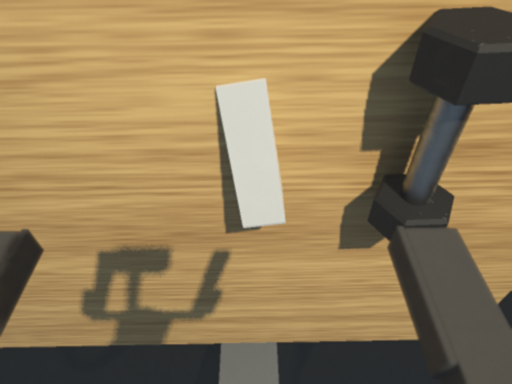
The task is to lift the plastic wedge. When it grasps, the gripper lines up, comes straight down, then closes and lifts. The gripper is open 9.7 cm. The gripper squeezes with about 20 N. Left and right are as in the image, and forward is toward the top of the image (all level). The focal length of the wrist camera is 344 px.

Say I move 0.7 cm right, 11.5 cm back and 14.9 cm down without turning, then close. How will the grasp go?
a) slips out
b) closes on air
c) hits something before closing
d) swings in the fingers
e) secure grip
e

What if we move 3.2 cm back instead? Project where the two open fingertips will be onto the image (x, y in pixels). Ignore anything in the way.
[80, 296] and [364, 293]

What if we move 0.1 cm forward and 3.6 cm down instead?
[80, 152] and [362, 151]
